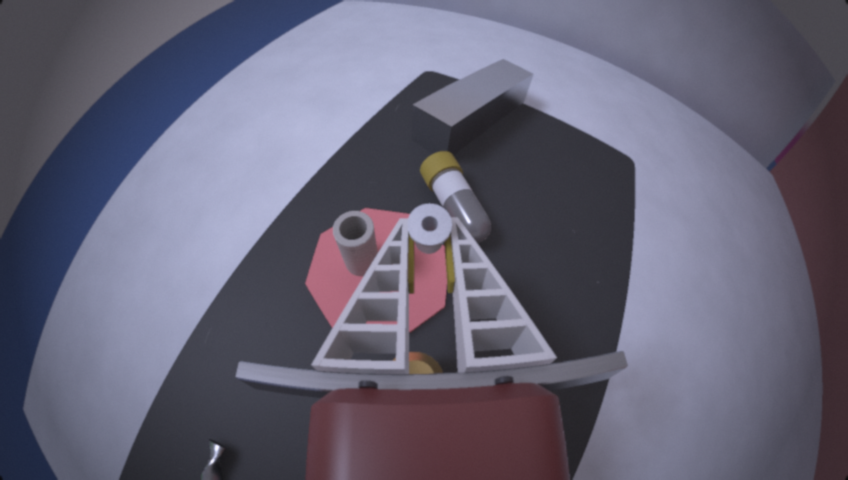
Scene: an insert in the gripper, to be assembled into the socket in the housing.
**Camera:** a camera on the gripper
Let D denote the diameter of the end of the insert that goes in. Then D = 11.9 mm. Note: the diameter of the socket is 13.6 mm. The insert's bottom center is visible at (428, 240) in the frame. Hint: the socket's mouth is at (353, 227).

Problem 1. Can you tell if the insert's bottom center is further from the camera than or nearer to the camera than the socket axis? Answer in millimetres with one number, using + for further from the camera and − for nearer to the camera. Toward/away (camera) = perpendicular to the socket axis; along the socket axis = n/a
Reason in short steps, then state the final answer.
Bottom at (428, 240), socket at (353, 227)
Gap along the axis ≈ 12.8 mm
Pushed straight in, it lands at (426, 254)
Its miss has a component of 32.2 px nearer to the camera
Scale that way ≈ 1.88 px/mm
Offset = 32.2 / 1.88 = 17.1 mm
Final answer: -17.1
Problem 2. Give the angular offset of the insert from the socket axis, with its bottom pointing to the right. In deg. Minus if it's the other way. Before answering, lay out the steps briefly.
Bottom at (428, 240)
10 mm back along its center line: (429, 231)
If it were straight, that would be at (430, 227)
The difference has a component of 2.2 px to the left
At about 2.56 px/mm, that's 2.2 / 2.56 = 0.9 mm
Its top leans asin(0.9 / 10) = 5° that way, so its bottom points to the right
Final answer: 5
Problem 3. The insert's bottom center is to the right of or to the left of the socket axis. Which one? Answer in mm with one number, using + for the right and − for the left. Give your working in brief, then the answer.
Bottom at (428, 240), socket at (353, 227)
Gap along the axis ≈ 12.8 mm
Pushed straight in, it lands at (426, 254)
Its miss has a component of 71.7 px to the right
Scale that way ≈ 2.16 px/mm
Offset = 71.7 / 2.16 = 33.2 mm
Final answer: 33.2
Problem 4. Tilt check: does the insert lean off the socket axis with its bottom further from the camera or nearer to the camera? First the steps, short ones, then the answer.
Bottom at (428, 240)
10 mm back along its center line: (429, 231)
If it were straight, that would be at (430, 227)
The difference has a component of 3.9 px nearer to the camera
At about 2.23 px/mm, that's 3.9 / 2.23 = 1.7 mm
Its top leans asin(1.7 / 10) = 10° that way, so its bottom points further from the camera
Final answer: further
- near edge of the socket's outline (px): (353, 240)
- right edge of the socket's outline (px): (367, 226)
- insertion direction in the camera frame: [-0.06, 0.49, 0.87]
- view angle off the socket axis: 33°
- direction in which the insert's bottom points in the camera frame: [0.00, 0.32, 0.95]
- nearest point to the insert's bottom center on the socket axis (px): (349, 212)
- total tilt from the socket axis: 11°
